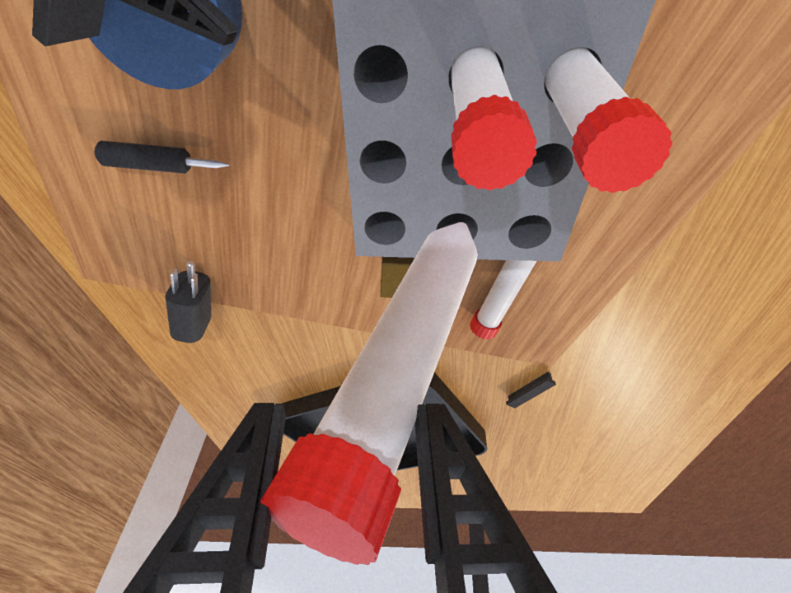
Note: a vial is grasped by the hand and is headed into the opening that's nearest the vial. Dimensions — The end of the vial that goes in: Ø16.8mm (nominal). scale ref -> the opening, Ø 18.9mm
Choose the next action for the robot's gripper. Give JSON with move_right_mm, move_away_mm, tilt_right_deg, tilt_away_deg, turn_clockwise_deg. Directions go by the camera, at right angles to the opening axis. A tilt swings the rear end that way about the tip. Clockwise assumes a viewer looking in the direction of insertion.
{"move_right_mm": 3.9, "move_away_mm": 1.6, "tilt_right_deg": 16, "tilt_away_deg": 9, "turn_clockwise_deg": 0}
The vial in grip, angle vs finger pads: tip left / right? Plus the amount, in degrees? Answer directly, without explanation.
right, 23 deg
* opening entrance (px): [465, 164]
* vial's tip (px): [461, 227]
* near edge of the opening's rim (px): [462, 142]
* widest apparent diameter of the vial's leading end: 13 px
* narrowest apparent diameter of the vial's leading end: 11 px
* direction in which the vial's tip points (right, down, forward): [0.35, -0.61, 0.71]
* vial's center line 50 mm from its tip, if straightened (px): [473, 350]
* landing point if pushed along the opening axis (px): [454, 162]
